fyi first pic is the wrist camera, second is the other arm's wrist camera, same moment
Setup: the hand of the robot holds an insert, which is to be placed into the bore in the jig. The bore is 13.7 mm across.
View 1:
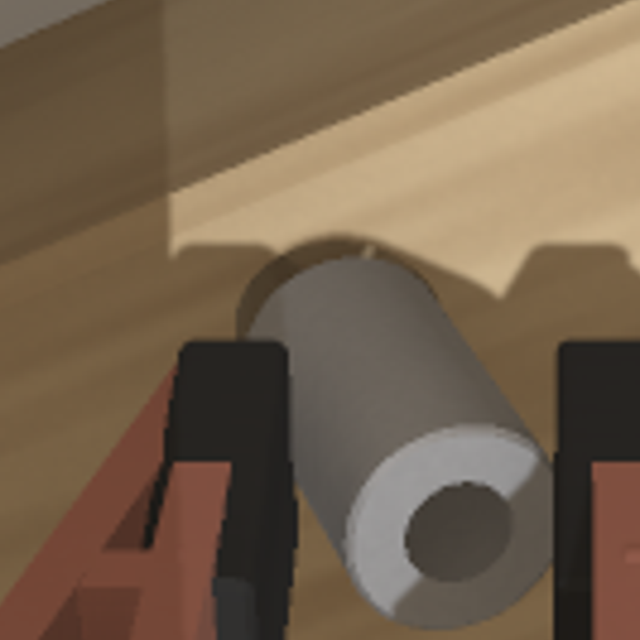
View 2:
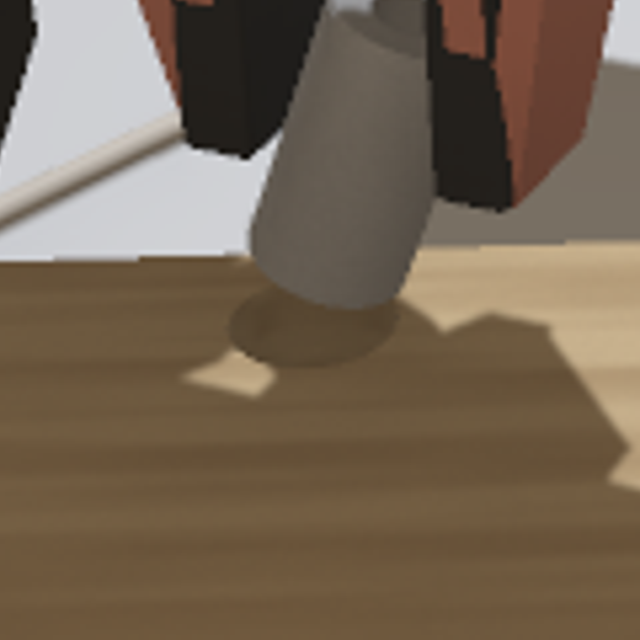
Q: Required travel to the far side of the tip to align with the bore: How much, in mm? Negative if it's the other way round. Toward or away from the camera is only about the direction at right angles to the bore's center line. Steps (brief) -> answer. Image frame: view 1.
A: View 1: tip at (345, 353), bore at (341, 332)
View 2: tip at (327, 255), bore at (313, 321)
Let g be the gap along the axis, d the offset away from view 1's camera, and s the offset to the right in view 1
s ≈ 0.4 mm
In view 1 it looks 1.3 mm out along the axis: 0.53 g + 0.85 d = 1.3
In view 2 it looks 5.1 mm out along the axis: 0.85 g - 0.41 d - 0.34 s = 5.1
Solving: g = 5.3 mm, d = -1.8 mm
Final answer: +1.8
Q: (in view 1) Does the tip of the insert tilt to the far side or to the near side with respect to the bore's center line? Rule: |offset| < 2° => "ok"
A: far side
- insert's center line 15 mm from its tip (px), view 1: (415, 463)
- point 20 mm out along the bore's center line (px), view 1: (320, 512)
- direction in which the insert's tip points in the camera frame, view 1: [-0.33, -0.44, 0.83]
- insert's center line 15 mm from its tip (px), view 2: (380, 103)
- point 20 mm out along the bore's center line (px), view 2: (296, 101)
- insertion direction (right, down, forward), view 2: [0.01, 0.91, 0.41]
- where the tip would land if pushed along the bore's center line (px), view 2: (331, 312)
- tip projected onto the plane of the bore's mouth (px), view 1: (350, 309)
